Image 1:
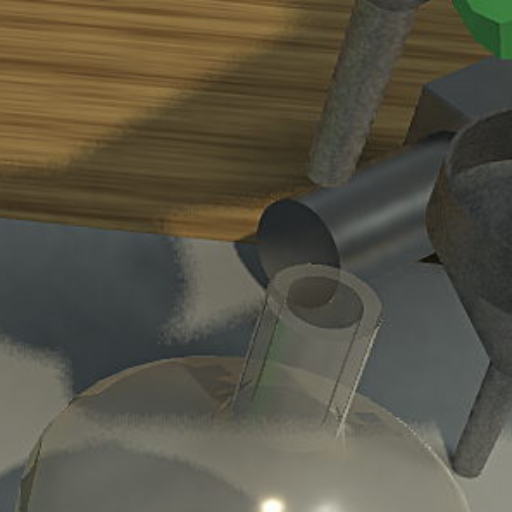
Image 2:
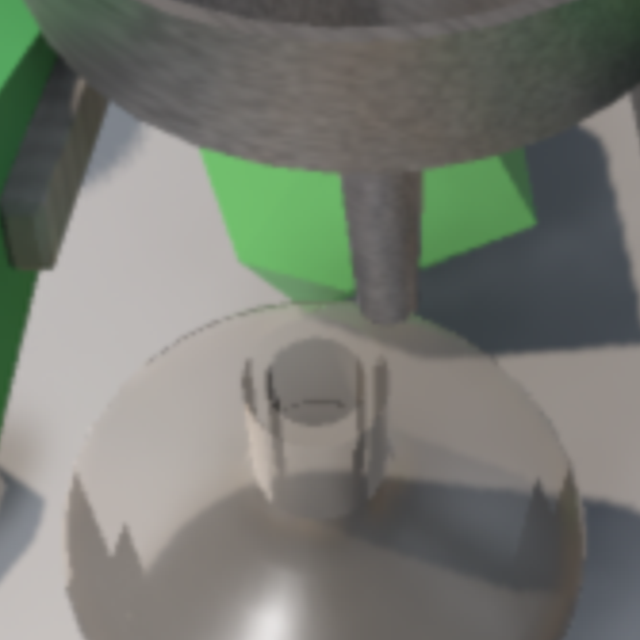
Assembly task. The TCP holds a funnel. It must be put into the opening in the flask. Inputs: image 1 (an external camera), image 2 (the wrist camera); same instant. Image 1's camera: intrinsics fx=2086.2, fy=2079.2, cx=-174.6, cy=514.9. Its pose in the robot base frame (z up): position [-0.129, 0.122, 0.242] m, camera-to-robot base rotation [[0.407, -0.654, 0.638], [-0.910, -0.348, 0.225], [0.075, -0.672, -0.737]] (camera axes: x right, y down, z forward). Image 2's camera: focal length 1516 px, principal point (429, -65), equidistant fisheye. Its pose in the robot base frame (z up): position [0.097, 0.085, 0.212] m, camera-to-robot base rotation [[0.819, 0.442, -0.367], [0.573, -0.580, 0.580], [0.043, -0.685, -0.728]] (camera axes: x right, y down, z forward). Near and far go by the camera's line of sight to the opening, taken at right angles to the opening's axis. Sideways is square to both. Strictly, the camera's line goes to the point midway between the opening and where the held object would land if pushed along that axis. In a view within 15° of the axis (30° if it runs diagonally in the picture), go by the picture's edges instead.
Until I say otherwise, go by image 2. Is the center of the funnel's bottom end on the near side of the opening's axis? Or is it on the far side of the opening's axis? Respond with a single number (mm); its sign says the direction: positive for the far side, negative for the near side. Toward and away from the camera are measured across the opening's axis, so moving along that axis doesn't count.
+0.9

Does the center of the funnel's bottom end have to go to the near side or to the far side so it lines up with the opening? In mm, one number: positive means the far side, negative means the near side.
-0.9

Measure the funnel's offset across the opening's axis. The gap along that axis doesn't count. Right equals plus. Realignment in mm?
-6.1 mm

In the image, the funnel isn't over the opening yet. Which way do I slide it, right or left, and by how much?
Left, 6.1 mm

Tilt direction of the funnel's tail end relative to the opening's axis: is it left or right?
Left

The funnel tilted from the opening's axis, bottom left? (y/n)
No

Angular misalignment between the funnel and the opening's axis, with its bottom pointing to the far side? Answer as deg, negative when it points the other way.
0
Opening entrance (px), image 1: (324, 302)
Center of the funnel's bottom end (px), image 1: (328, 172)
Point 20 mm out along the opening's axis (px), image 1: (372, 160)
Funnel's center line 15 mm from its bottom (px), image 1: (366, 62)
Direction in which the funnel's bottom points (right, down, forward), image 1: [-0.08, 0.64, 0.76]
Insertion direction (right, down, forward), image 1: [-0.08, 0.67, 0.74]
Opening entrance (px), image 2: (315, 381)
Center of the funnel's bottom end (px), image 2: (387, 298)
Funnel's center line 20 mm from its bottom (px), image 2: (381, 160)
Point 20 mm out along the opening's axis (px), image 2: (311, 268)
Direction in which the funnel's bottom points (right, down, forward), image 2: [0.00, 0.69, 0.73]
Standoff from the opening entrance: 13.8 mm
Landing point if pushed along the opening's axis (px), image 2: (384, 373)
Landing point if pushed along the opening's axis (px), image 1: (297, 267)
